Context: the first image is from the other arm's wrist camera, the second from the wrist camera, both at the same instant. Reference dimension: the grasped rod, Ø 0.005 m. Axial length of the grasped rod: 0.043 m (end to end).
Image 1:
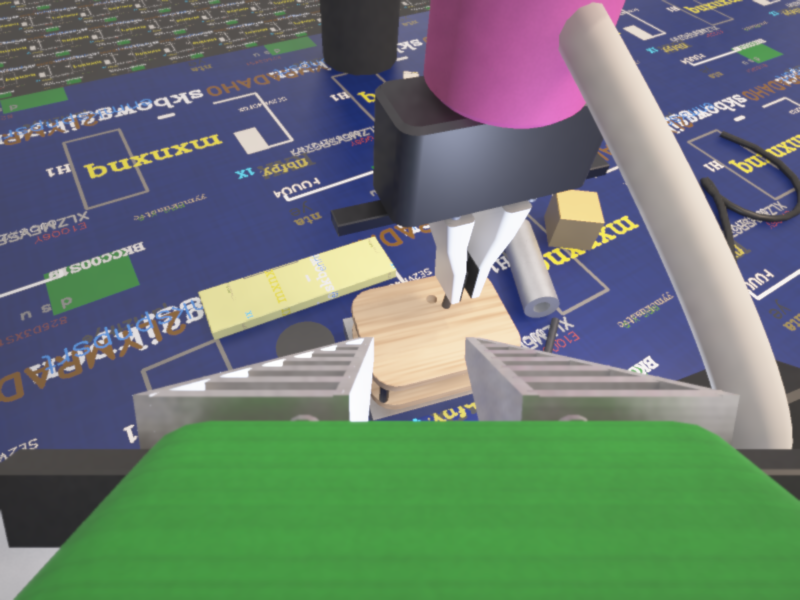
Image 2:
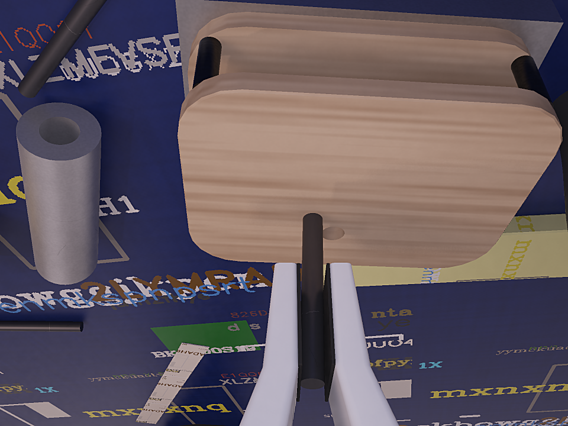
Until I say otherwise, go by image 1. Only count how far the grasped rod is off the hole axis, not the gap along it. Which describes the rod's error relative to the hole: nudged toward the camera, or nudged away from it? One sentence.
It's nudged toward the camera.
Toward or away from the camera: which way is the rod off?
Toward the camera
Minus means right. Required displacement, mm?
8 mm
